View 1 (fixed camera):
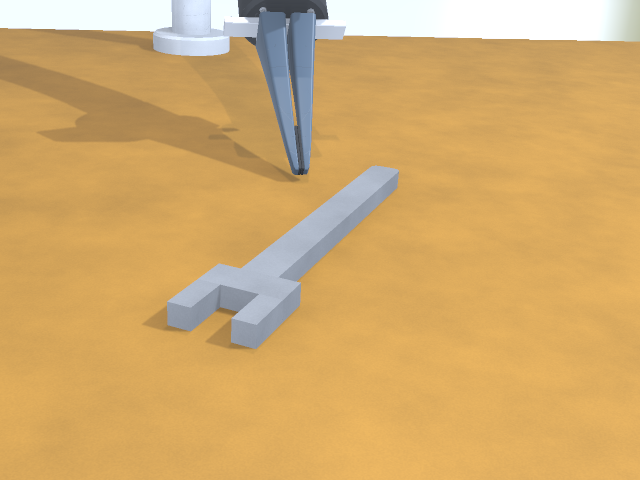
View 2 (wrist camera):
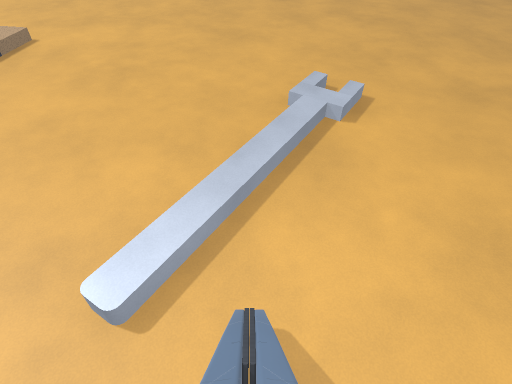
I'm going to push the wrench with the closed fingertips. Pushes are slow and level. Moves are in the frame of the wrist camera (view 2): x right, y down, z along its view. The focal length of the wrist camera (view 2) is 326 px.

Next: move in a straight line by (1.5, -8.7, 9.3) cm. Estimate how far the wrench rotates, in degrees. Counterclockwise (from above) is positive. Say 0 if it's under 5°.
0
